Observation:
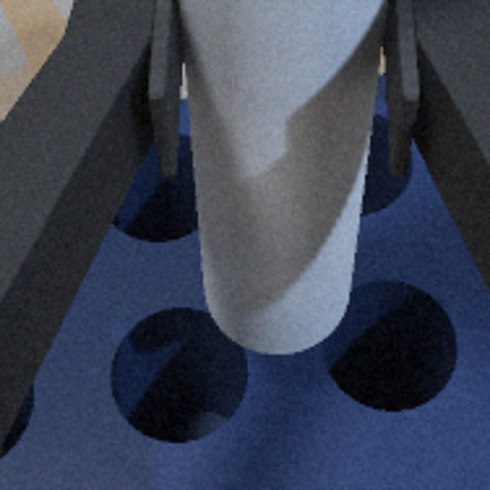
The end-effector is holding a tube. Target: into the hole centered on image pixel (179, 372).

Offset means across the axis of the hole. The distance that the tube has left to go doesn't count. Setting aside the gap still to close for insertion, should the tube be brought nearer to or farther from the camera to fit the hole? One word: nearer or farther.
nearer
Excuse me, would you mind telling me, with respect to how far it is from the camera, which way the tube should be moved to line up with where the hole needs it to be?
Nearer the camera
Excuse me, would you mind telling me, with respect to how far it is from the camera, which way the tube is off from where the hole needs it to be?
Too far from the camera
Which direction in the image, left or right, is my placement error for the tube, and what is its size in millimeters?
Right, 18.5 mm
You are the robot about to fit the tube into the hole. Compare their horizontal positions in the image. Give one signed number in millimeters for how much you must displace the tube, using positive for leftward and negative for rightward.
+18.5 mm
